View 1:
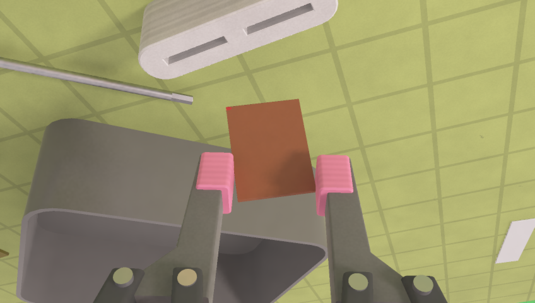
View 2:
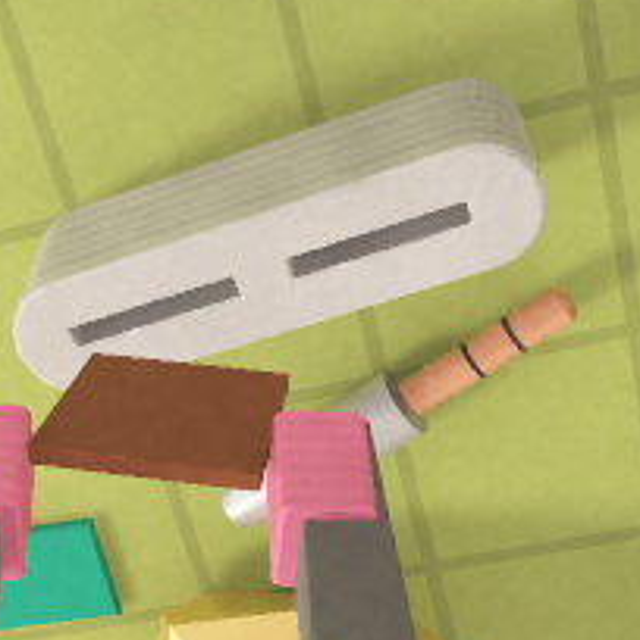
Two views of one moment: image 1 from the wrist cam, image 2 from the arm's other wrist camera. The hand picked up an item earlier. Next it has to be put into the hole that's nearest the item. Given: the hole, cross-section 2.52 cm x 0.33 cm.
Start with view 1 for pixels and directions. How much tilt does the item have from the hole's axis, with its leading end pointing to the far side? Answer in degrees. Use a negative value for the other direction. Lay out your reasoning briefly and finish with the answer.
Leading end at [262, 104]
30 mm back along its center line: [276, 190]
If it were straight, that would be at [267, 181]
The difference has a component of 11.2 px to the far side
At about 1.75 px/mm, that's 11.2 / 1.75 = 6.4 mm
Its back end leans asin(6.4 / 30) = 12° that way, so its leading end points to the near side
Answer: -12
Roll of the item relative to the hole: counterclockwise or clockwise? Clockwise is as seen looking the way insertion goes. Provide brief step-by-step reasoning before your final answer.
Across its leading end, its midline runs from [225, 108] to [298, 100]
Matched to the hole, that would run from [229, 114] to [296, 92]
So it's rolled about 24° clockwise
Answer: clockwise
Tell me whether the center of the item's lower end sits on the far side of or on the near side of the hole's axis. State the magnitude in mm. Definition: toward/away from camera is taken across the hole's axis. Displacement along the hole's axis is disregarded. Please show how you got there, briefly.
View 1: leading end at [262, 104], hole at [278, 20]
View 2: leading end at [189, 370], hole at [153, 313]
Let g be the gap along the axis, d the offset away from view 1's camera, and s the offset to the right in view 1
s ≈ -7.7 mm
In view 1 it looks 25.9 mm out along the axis: 0.65 g + 0.76 d + 0.02 s = 25.9
In view 2 it looks 6.0 mm out along the axis: 0.48 g - 0.85 d + 0.19 s = 6.0
Solving: g = 30.3 mm, d = 8.3 mm
Answer: 8.3 mm to the far side
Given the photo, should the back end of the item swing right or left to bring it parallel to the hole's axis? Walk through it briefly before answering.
Leading end at [262, 104]
30 mm back along its center line: [276, 190]
If it were straight, that would be at [267, 181]
The difference has a component of 7.4 px right
At about 3.35 px/mm, that's 7.4 / 3.35 = 2.2 mm
Its back end leans asin(2.2 / 30) = 4° that way, so its leading end points left
Answer: left
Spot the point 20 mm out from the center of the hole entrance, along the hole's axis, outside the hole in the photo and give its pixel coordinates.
[282, 60]
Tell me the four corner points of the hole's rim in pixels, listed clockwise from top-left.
[243, 29], [310, 3], [313, 10], [247, 35]
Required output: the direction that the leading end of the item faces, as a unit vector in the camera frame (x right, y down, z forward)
[-0.14, -0.91, 0.39]
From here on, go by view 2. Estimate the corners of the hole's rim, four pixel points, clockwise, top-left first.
[69, 329], [232, 276], [241, 296], [78, 348]
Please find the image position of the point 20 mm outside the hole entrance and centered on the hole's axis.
[139, 385]
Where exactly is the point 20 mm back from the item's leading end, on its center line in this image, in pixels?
[161, 427]
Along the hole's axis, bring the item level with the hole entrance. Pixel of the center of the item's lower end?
[206, 259]
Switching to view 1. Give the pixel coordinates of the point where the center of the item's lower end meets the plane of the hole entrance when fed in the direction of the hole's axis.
[258, 40]
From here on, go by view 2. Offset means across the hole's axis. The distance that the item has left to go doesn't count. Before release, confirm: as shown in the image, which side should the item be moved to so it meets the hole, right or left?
Left
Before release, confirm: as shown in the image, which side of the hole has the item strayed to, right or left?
Right
